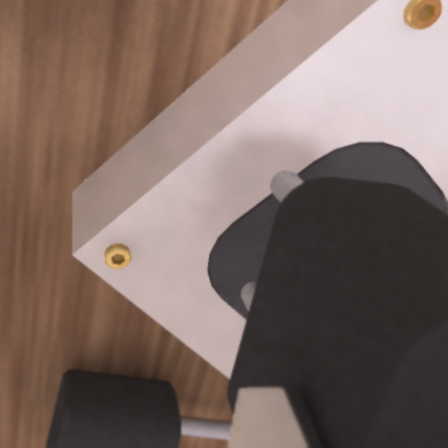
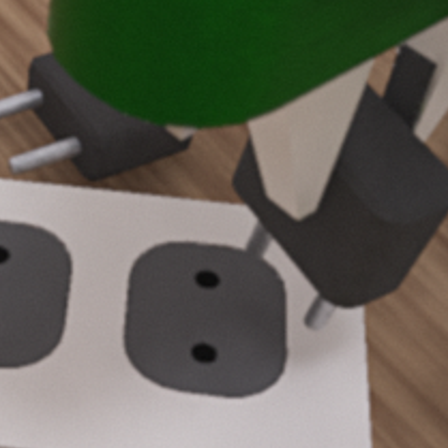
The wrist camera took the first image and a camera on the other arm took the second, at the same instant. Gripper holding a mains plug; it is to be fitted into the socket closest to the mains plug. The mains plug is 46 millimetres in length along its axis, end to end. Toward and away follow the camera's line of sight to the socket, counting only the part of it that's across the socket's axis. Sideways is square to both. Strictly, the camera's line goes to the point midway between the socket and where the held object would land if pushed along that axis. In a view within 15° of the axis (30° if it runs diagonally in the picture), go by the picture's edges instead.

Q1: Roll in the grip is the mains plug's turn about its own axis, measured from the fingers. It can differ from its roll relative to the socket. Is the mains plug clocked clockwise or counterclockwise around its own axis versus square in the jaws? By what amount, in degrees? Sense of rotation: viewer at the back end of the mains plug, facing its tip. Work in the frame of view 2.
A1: clockwise, 7°
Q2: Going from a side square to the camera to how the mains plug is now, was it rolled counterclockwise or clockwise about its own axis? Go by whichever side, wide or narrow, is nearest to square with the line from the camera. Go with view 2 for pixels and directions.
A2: clockwise
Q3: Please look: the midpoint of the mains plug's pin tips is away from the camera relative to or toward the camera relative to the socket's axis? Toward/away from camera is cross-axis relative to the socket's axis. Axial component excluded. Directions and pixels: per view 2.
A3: away
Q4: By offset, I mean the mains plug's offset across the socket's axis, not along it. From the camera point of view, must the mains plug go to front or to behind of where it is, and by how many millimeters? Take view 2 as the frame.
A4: To front, 7.2 mm
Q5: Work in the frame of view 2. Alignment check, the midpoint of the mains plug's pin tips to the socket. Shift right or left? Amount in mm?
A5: left, 12.7 mm
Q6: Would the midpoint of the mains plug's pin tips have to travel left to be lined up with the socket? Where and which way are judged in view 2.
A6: yes
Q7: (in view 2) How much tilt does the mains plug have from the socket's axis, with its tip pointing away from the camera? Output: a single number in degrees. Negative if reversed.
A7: 4
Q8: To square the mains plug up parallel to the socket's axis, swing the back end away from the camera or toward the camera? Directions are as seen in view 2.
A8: away
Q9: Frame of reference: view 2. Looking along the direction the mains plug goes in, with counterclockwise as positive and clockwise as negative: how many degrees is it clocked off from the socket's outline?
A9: 38°
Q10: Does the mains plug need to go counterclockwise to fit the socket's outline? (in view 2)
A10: No
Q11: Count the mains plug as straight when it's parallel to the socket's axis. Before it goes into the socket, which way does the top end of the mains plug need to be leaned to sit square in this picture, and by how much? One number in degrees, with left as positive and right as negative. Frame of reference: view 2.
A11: 6°
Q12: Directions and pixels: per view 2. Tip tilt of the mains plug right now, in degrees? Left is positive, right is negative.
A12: +6°
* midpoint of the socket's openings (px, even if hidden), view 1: (326, 248)
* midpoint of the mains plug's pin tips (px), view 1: (267, 239)
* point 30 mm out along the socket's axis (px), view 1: (426, 392)
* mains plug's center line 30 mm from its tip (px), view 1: (362, 375)
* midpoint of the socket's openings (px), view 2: (205, 315)
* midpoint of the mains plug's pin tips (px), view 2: (284, 285)
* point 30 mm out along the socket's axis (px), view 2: (231, 212)
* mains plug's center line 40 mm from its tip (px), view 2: (354, 154)
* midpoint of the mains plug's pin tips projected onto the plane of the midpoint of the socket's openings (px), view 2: (277, 306)
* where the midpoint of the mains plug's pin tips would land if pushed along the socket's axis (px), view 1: (255, 217)
